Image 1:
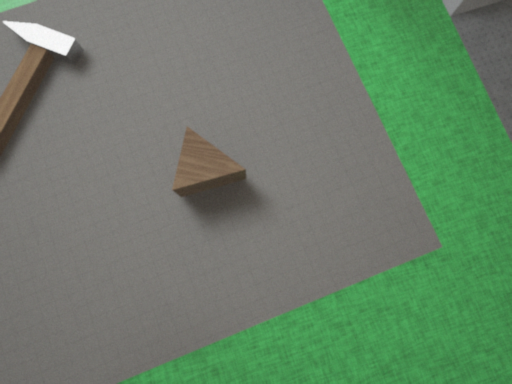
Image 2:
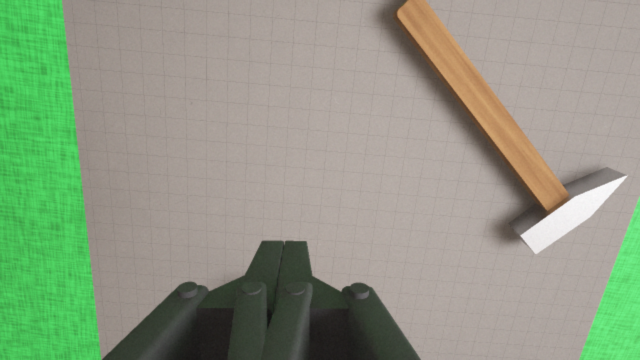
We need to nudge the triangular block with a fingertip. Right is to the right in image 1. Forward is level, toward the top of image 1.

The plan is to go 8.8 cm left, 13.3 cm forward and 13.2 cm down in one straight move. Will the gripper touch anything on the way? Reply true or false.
false
